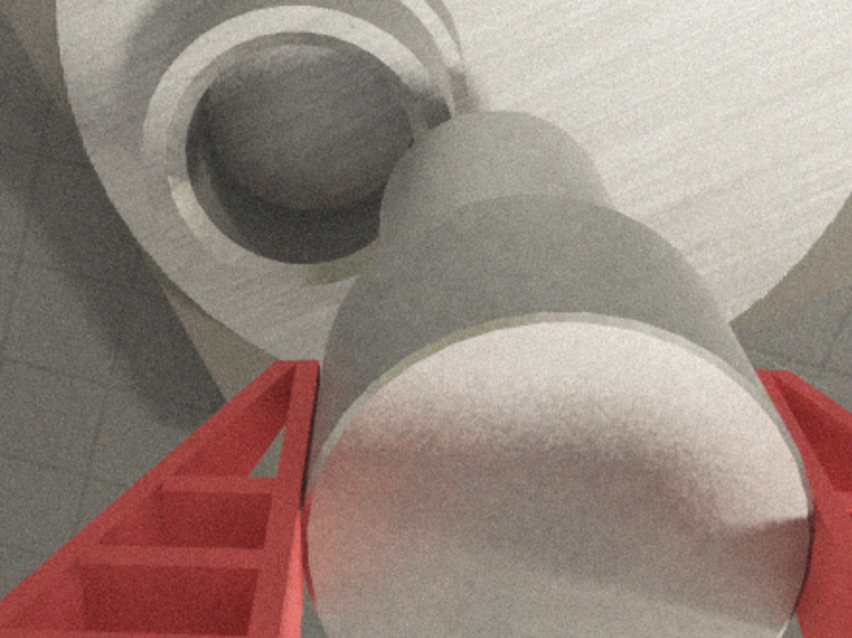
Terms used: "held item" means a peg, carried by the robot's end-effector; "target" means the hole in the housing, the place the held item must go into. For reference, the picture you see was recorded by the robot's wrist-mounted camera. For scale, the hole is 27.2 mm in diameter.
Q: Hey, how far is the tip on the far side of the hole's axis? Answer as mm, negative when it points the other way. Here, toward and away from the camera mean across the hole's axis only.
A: 3.4

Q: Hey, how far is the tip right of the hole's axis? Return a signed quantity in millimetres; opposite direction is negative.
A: 22.4

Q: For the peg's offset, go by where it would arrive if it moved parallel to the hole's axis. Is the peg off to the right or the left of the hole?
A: It's off to the right.

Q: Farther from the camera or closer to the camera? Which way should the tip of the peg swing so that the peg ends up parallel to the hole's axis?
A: Closer

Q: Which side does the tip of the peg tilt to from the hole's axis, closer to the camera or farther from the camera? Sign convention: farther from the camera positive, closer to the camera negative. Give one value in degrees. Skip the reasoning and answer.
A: 2

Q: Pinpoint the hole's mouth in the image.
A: (298, 163)

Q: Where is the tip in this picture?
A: (493, 217)

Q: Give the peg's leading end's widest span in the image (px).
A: 203 px

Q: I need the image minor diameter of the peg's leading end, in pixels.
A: 189 px

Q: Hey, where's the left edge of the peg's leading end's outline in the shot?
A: (392, 213)

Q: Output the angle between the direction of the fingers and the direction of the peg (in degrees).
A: 7 degrees

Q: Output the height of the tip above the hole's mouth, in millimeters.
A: 6.2 mm

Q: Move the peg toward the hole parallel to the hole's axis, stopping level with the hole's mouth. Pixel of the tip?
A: (490, 198)
